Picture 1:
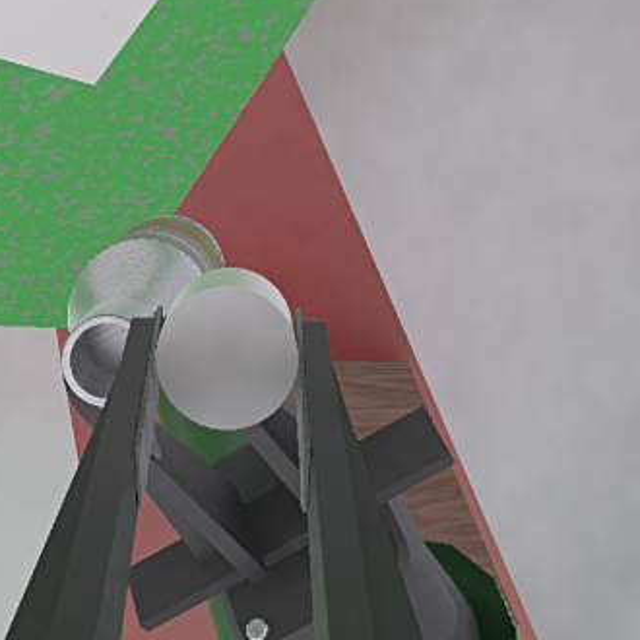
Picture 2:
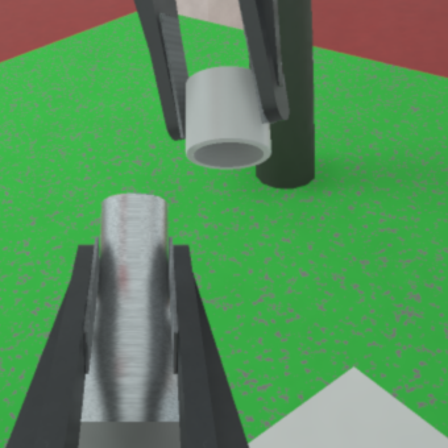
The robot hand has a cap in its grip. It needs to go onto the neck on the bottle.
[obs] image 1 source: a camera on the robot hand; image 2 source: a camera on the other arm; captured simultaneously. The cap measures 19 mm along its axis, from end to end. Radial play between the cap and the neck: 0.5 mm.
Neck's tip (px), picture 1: [107, 360]
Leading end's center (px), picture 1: [229, 330]
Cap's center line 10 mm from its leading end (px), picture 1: [228, 344]
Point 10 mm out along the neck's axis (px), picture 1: [96, 375]
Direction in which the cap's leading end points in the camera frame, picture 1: [0.01, 0.04, 1.00]
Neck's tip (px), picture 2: [134, 203]
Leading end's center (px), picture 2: [228, 155]
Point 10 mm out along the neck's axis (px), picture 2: [134, 163]
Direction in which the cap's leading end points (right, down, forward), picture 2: [-0.02, 0.90, -0.44]
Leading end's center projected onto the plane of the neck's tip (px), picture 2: [230, 198]
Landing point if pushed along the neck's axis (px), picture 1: [232, 317]
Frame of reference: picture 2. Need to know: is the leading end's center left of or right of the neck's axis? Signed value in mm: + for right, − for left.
+22.4
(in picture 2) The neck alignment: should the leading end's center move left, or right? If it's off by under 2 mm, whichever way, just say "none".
Left
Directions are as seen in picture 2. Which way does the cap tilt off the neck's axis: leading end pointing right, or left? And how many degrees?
1 deg left
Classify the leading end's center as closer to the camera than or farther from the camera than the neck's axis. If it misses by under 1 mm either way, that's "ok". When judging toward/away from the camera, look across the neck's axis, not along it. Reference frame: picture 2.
Closer
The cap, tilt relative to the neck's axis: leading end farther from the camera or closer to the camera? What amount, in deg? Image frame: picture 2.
1 deg farther
